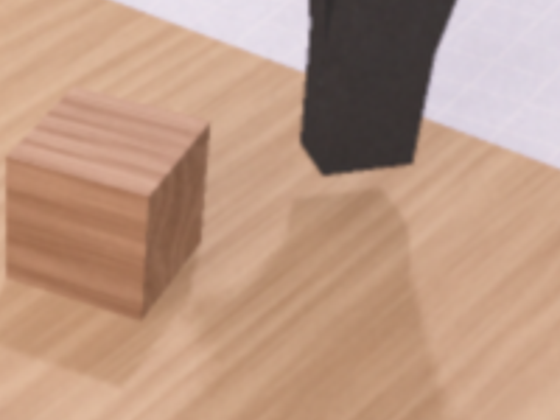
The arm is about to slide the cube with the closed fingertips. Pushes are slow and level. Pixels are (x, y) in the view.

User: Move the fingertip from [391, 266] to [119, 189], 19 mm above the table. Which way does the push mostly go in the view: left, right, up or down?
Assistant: left

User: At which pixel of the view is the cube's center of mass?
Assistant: [106, 200]

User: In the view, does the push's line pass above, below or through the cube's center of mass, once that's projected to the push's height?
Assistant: Through it

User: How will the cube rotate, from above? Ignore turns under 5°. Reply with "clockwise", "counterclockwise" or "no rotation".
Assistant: no rotation
